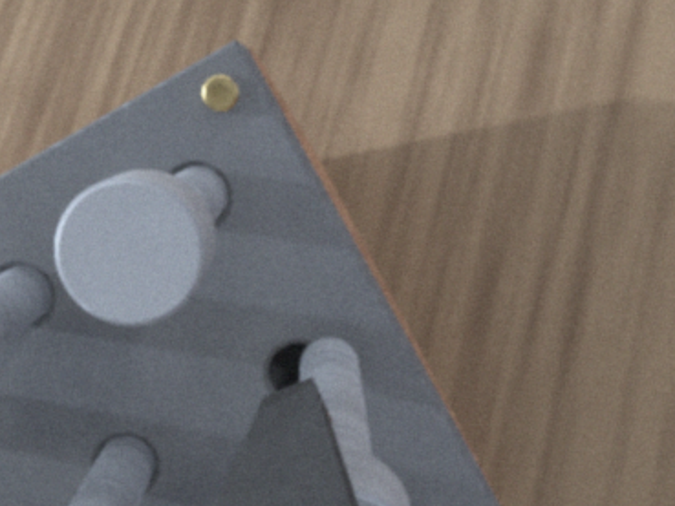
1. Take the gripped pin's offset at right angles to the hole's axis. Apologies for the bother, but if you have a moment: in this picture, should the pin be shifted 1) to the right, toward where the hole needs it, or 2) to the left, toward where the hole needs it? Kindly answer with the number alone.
2
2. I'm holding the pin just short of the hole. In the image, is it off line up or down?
up
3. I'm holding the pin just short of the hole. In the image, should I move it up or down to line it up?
down
